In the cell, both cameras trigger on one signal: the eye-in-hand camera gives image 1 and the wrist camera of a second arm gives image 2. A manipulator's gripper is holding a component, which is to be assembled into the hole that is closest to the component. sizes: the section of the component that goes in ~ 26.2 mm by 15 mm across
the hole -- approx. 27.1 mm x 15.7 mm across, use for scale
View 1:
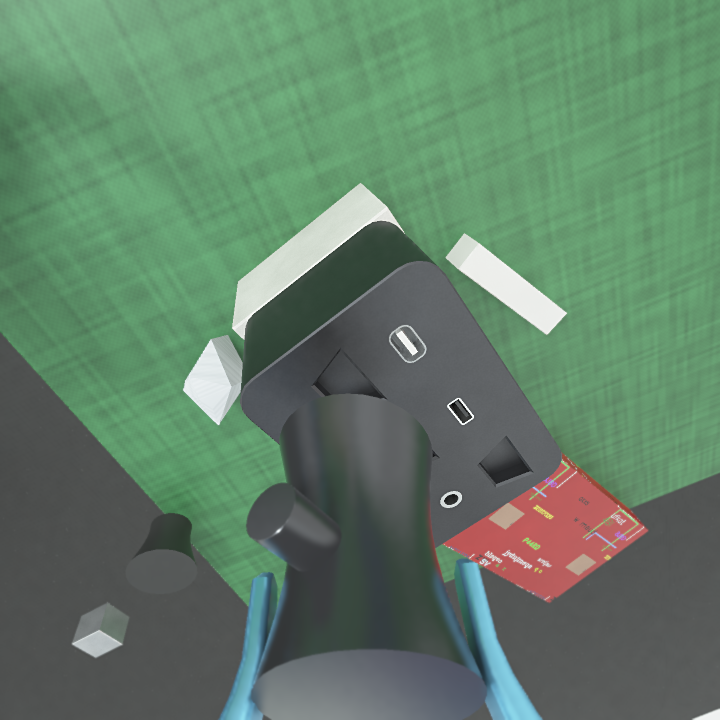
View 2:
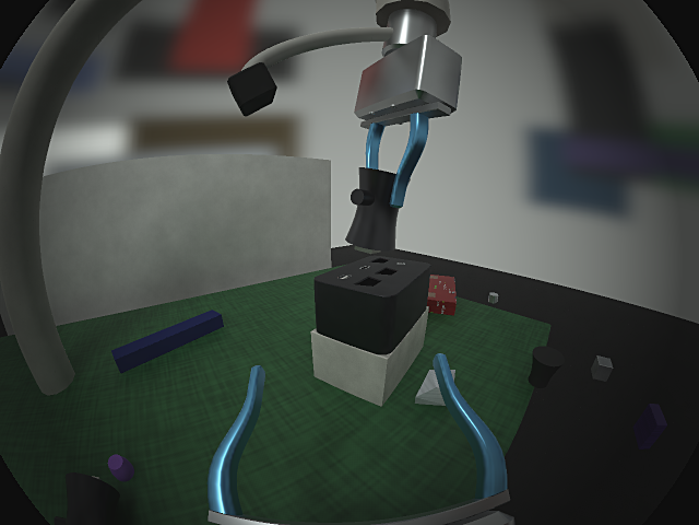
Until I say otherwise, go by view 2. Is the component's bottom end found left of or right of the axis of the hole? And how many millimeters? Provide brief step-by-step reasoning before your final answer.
Tip at (369, 250), hole at (369, 281)
Gap along the axis ≈ 29.7 mm
Pushed straight in, it lands at (368, 282)
Its miss has a component of 0.9 px left
Scale that way ≈ 1.09 px/mm
Offset = 0.9 / 1.09 = 0.8 mm
Answer: 0.8 mm left
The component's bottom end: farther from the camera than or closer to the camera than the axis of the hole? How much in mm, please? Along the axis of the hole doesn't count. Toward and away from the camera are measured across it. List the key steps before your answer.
View 2: tip at (369, 250), hole at (369, 281)
View 1: tip at (356, 436), hole at (346, 388)
Let g be the gap along the axis, d the offset away from view 2's camera, and s the offset to the right in view 2
s ≈ -0.9 mm
In view 2 it looks 27.5 mm out along the axis: 0.95 g + 0.32 d = 27.5
In view 1 it looks -0.9 mm across the axis (right is positive): 0.78 d - 0.62 s = -0.9
Solving: g = 29.6 mm, d = -1.9 mm
Answer: 1.9 mm closer
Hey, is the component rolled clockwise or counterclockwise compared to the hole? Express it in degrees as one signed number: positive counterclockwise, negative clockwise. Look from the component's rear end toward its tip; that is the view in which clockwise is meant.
-3
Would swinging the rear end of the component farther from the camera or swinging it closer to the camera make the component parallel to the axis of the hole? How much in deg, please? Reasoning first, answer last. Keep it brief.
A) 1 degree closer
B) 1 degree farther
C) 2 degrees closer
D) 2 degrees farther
If it were straight, the component would be seen about 78° from end-on
It's seen about 76° from end-on
Its rear end leans 78 - 76 = 2° closer to the camera, so its tip points farther from the camera
Answer: D
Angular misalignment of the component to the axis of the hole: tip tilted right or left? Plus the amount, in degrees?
11 degrees left
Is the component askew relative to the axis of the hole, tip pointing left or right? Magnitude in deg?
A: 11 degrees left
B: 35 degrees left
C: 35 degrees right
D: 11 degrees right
A
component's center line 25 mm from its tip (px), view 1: (360, 506)
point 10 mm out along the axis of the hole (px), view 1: (350, 404)
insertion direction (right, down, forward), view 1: [-0.18, -0.49, 0.86]
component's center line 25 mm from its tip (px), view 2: (375, 223)
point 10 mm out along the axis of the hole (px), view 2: (369, 271)
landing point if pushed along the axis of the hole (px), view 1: (342, 385)
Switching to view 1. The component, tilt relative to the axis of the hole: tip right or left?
right
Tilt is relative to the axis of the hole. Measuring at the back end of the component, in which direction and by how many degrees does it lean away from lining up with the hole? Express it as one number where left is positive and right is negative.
+9°
